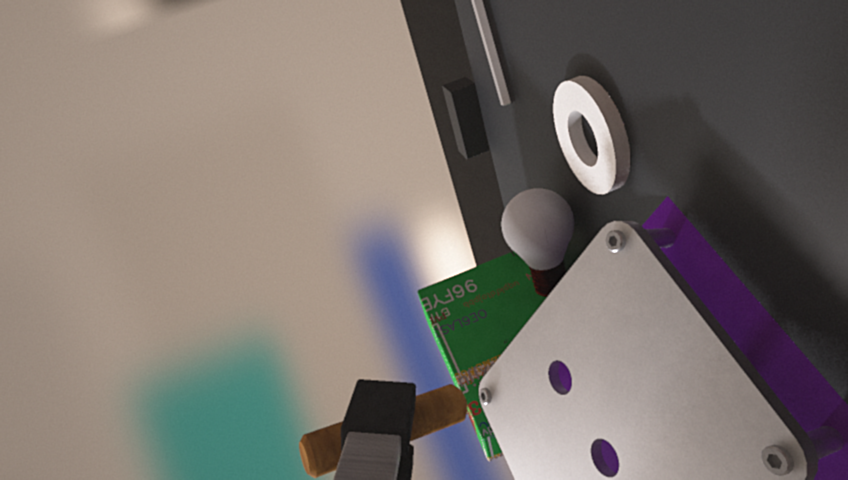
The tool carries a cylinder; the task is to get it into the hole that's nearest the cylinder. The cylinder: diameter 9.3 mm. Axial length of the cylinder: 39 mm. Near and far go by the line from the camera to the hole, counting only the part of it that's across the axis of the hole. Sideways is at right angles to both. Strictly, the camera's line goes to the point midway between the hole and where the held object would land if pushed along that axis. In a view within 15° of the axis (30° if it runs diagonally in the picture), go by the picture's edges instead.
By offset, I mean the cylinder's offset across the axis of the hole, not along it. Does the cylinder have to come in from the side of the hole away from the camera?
No

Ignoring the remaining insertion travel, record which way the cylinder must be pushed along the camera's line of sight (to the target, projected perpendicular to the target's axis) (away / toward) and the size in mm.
Away, 2.8 mm

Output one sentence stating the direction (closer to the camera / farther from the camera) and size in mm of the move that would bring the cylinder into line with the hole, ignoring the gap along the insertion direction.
Move it 2.8 mm farther from the camera.

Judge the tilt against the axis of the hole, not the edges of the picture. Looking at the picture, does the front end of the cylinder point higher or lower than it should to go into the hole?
higher

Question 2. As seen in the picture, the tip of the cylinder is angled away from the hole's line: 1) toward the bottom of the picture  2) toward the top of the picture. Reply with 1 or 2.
2

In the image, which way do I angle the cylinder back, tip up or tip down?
Tip down

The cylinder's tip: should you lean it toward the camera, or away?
away

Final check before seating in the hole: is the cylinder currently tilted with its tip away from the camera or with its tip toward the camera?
It is tilted with its tip 4° toward the camera.
